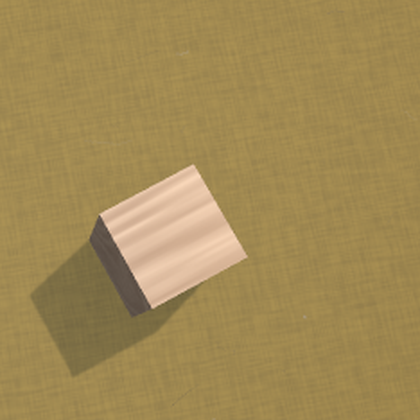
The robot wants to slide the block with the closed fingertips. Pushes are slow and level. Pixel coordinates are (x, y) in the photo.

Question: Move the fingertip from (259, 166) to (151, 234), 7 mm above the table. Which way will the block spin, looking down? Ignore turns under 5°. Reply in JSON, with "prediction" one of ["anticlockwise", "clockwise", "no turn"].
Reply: {"prediction": "anticlockwise"}
